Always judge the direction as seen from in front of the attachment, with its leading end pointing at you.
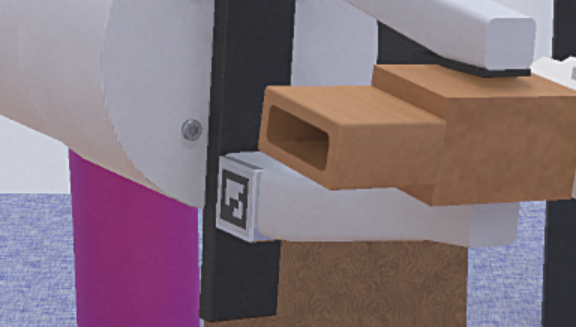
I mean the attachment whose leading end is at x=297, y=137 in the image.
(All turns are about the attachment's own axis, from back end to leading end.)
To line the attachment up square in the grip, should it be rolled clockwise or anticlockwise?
anticlockwise
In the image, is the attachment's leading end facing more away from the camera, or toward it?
toward
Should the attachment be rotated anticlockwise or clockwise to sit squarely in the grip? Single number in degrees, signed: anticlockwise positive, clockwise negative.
5.2
